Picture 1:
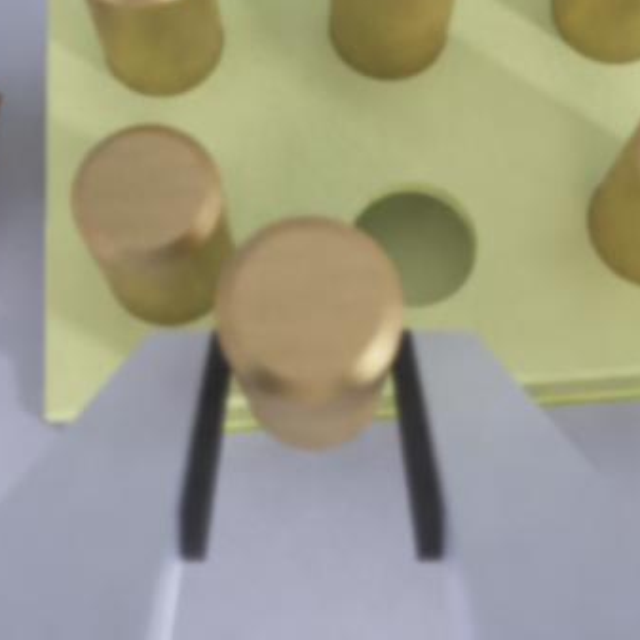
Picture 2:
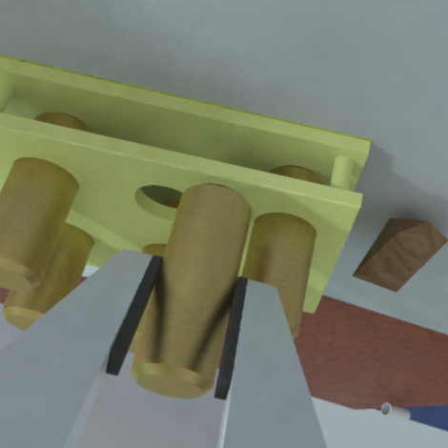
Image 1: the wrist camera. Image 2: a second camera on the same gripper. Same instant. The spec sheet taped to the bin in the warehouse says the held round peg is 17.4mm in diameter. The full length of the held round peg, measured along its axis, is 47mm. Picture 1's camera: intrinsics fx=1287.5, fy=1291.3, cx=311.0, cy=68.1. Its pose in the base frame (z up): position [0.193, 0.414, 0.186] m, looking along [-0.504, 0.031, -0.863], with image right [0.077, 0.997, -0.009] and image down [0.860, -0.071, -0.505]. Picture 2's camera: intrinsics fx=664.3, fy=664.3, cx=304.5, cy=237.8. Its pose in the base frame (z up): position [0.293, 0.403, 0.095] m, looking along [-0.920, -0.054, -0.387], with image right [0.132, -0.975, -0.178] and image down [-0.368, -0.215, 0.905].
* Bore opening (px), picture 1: (412, 243)
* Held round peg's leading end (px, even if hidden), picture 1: (313, 380)
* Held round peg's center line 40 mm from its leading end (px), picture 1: (309, 318)
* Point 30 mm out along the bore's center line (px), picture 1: (431, 169)
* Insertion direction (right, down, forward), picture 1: [0.00, 0.40, 0.92]
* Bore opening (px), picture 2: (166, 203)
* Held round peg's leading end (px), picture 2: (218, 200)
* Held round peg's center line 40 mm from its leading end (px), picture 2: (178, 354)
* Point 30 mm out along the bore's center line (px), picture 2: (134, 304)
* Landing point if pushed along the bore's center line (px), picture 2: (223, 178)
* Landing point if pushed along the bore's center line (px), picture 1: (313, 389)

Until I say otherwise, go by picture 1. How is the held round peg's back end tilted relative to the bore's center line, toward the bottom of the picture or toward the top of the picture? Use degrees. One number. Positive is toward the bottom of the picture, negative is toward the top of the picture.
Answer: 2

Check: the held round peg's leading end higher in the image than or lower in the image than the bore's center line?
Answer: Lower

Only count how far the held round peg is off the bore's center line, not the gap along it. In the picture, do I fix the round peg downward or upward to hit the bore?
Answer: Fix it upward in the picture.

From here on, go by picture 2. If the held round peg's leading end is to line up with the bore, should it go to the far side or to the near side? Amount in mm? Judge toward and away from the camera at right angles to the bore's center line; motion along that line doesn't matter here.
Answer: Far side, 20.3 mm

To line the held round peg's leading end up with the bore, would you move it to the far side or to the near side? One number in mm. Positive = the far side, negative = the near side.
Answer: 20.3
